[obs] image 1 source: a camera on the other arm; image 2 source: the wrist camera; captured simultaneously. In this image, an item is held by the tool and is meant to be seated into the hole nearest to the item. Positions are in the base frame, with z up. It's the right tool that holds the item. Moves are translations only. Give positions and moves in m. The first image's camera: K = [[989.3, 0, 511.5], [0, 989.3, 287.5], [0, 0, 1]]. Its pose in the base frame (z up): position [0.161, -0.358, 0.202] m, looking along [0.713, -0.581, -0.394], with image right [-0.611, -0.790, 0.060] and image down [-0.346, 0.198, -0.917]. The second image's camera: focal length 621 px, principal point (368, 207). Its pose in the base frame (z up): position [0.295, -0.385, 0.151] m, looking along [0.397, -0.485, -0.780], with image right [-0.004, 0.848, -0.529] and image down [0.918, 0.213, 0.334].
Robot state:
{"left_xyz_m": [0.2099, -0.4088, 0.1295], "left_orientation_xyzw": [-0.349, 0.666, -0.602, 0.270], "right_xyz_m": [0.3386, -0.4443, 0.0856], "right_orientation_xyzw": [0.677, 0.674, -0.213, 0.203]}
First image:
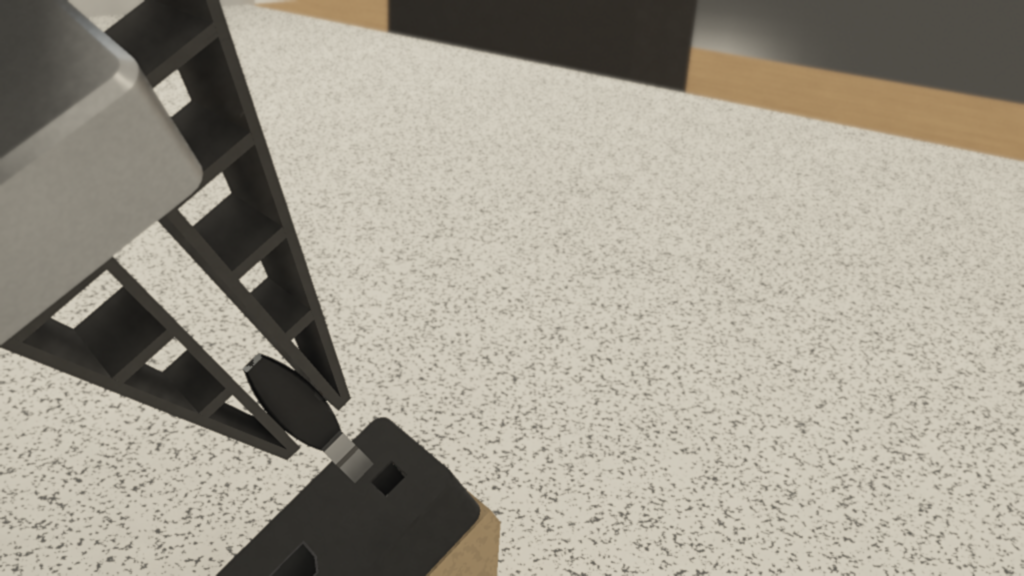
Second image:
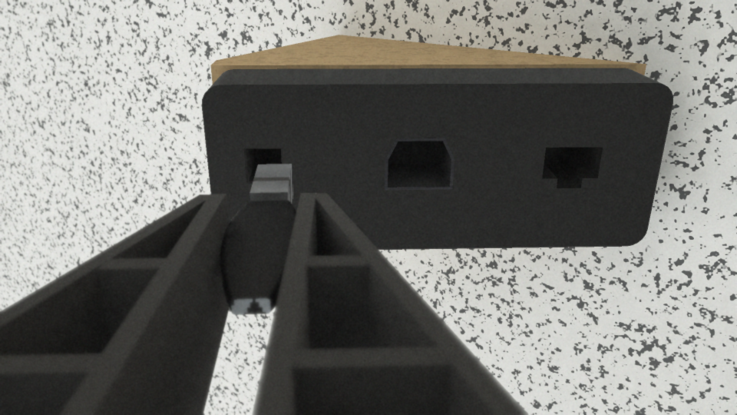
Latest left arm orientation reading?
[-0.349, 0.666, -0.602, 0.270]
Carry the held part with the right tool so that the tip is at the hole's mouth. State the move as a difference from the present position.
[0.0012, -0.0090, -0.0071]
